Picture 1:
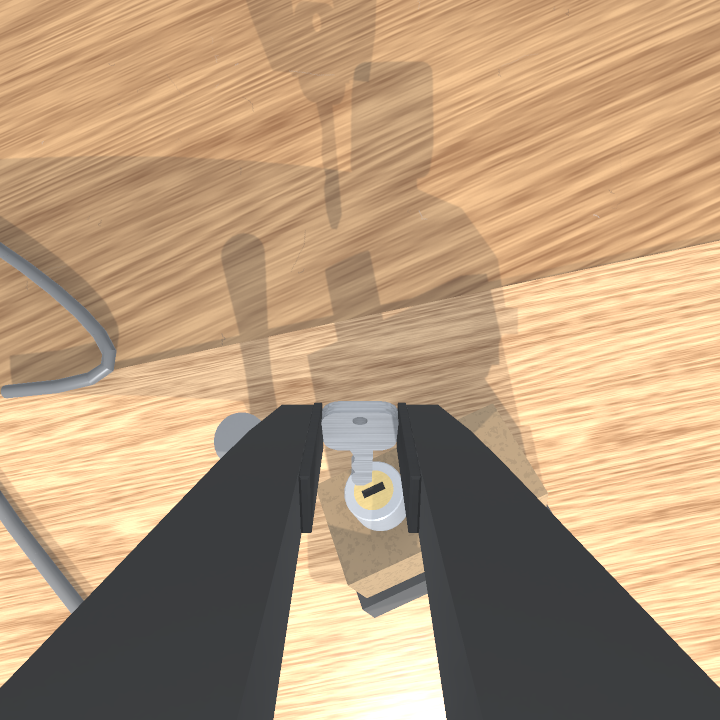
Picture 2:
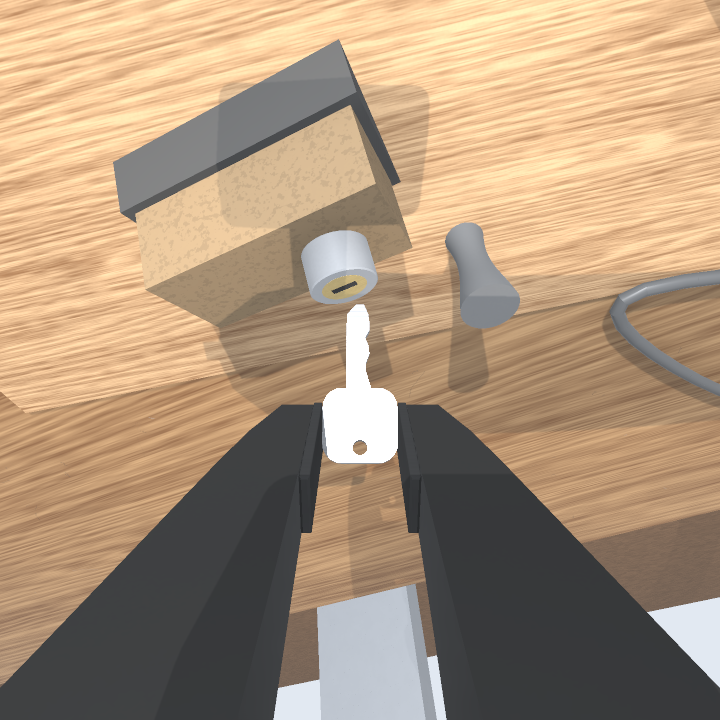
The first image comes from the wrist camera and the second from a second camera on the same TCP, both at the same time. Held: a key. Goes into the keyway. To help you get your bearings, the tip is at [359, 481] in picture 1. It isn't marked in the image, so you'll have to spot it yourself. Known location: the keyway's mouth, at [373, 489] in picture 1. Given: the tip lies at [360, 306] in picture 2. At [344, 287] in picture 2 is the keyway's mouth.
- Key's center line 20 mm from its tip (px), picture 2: [360, 373]
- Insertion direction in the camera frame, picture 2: [-0.25, -0.91, 0.33]
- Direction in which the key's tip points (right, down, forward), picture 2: [0.00, -0.97, 0.26]
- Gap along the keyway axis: 6.6 mm
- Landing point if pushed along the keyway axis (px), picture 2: [354, 286]
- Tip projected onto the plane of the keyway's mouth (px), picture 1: [364, 488]

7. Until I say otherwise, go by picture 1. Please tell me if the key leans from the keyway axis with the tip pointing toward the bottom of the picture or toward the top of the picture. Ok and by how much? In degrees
5° down

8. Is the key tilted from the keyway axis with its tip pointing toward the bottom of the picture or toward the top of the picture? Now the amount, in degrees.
5° down

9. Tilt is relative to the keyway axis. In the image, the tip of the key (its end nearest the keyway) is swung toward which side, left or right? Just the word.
left

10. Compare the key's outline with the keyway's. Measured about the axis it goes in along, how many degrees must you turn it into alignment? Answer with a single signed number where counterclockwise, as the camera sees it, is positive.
+20 degrees

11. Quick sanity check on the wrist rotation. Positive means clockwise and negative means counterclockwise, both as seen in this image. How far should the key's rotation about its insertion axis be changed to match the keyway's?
-20°

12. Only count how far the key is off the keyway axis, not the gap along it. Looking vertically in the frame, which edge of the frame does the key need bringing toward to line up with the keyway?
The bottom edge

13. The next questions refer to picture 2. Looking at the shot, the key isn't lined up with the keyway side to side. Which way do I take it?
Left

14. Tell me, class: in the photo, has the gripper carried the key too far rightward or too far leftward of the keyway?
It has carried it too far rightward.
